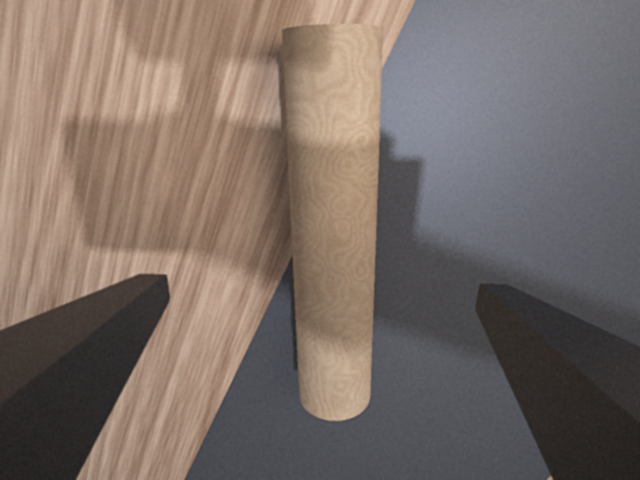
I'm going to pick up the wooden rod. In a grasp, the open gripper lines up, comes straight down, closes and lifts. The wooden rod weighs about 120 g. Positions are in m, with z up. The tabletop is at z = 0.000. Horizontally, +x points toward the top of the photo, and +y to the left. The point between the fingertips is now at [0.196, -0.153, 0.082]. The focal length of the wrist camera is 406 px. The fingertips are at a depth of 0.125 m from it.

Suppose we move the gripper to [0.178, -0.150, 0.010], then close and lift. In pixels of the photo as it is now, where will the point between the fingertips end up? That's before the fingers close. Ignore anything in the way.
[318, 248]

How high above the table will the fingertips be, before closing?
0.010 m

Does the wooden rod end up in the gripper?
Yes.

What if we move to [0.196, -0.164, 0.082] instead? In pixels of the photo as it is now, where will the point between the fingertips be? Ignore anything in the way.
[359, 291]

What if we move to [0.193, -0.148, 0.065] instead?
[309, 272]

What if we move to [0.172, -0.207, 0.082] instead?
[489, 356]

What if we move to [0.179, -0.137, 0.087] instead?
[273, 344]

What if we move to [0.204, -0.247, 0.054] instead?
[584, 235]

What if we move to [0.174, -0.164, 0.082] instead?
[356, 349]

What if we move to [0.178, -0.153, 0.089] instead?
[322, 351]
